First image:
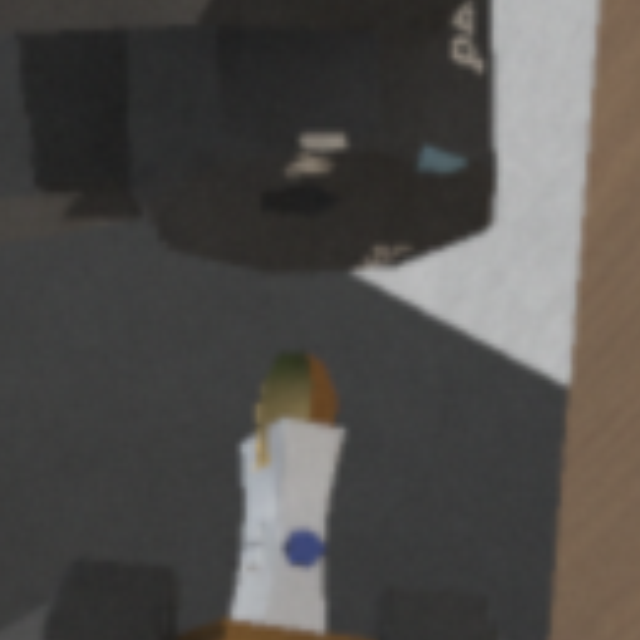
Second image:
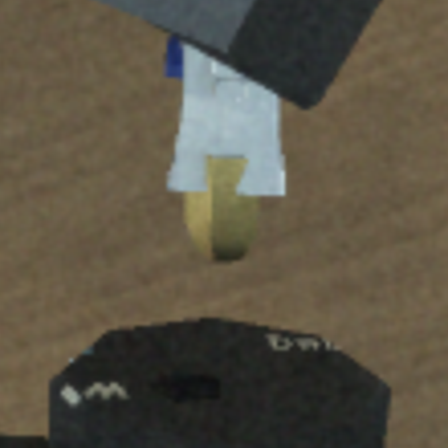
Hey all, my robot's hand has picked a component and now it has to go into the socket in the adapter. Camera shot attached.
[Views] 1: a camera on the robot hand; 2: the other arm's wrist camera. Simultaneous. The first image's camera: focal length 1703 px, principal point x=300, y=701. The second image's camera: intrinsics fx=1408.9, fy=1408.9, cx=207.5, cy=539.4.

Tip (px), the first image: x=298, y=359
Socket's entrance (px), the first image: x=297, y=201
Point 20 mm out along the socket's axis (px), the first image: x=301, y=443
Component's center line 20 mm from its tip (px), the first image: x=277, y=598
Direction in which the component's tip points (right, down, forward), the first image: [0.08, -0.99, 0.12]
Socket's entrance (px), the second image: x=187, y=387
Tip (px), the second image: x=222, y=253
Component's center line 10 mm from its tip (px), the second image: x=228, y=141
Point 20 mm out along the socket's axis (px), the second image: x=198, y=167
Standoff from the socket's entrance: 12.4 mm
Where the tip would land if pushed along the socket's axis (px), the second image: x=214, y=385
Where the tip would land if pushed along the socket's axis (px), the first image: x=296, y=212
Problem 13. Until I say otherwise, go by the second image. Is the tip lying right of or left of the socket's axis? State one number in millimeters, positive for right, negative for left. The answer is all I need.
2.5
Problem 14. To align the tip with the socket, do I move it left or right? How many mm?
Left, 2.5 mm
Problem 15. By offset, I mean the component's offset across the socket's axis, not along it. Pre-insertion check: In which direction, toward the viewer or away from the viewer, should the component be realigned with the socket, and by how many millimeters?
Toward the viewer, 0.8 mm
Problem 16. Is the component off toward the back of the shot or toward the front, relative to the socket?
Toward the back
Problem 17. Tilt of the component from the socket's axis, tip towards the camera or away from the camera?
Away
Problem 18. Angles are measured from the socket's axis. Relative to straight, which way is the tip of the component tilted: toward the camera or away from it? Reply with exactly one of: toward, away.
away
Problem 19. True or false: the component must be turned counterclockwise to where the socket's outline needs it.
True
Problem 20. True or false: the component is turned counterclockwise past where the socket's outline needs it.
False
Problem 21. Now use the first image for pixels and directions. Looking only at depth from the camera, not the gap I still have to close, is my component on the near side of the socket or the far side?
It's on the far side.
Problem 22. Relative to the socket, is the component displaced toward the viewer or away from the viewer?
Away from the viewer
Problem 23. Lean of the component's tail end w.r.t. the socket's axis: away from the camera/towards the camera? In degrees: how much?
Towards, 3 deg
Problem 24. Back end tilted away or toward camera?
toward
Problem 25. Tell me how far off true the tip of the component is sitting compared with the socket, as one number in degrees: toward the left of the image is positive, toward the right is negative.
-6°
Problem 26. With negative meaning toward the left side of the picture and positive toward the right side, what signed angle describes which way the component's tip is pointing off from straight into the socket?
+6°
